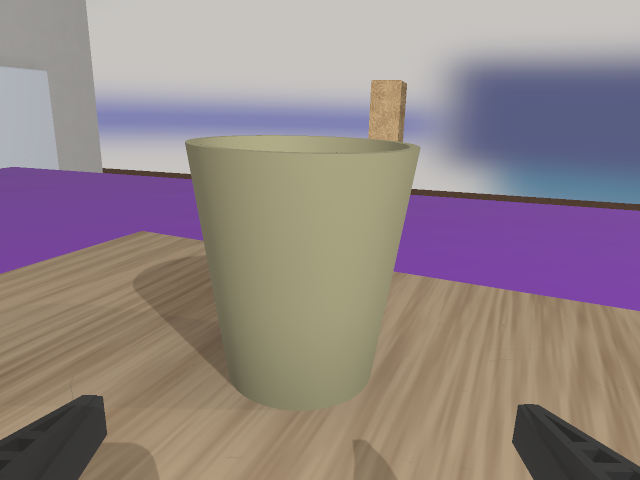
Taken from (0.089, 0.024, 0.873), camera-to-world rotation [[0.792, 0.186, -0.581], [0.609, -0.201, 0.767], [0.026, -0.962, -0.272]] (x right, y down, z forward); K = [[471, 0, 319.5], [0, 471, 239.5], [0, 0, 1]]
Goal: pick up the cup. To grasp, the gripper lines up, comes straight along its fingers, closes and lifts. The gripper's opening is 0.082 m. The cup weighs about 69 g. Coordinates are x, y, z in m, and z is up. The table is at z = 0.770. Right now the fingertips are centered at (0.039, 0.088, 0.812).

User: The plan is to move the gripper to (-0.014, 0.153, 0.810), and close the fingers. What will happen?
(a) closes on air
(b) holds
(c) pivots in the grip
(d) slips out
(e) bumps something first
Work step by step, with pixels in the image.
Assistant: Open fingertips: (197, 279) and (417, 285)
Their height above the table: 0.040 m
Way in: clear.
The fingers overlap it by 0.027 m from their tips.
Width at the pads: 0.066 m
Once gripped, the pads press on it about 20° from head-on.
Weight: about 69 g
Center of mass: (301, 269)
The pads can hold that.
Answer: b

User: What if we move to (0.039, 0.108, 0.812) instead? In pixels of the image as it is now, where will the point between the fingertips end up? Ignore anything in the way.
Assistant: (363, 377)

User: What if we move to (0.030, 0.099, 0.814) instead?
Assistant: (309, 375)

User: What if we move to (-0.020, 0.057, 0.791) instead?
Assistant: (30, 459)

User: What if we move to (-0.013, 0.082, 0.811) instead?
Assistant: (137, 353)

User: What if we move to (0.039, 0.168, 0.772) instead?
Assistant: (449, 404)

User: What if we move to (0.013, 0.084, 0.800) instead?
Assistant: (208, 430)

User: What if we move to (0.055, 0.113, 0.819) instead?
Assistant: (440, 369)
